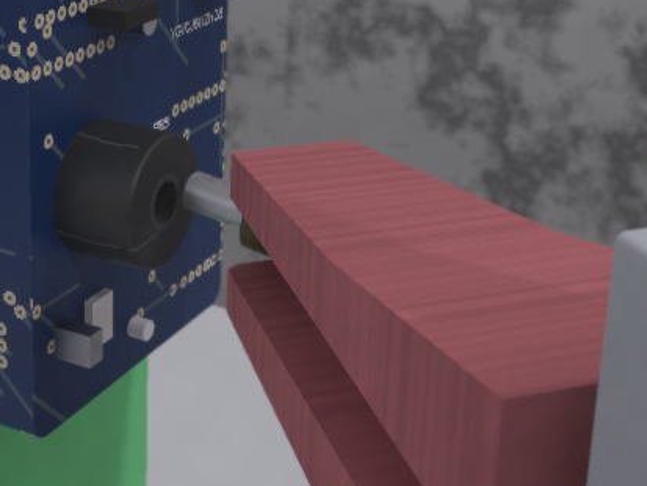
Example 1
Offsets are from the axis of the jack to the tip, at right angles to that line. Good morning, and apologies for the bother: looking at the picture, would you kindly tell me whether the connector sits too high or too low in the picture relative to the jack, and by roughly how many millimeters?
Too high, by 2.6 mm
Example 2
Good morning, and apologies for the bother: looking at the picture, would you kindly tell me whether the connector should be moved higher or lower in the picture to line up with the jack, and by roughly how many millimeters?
Lower, by 2.6 mm
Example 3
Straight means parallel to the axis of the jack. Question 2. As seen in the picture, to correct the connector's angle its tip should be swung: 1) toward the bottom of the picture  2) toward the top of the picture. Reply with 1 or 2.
1
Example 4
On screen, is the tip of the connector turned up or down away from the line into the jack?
up
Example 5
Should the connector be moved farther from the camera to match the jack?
No
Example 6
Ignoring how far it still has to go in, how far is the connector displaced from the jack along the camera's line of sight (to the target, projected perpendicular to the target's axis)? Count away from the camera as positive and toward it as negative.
+3.0 mm
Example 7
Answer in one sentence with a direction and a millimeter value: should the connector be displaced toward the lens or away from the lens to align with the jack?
It should be displaced 3.0 mm toward the lens.
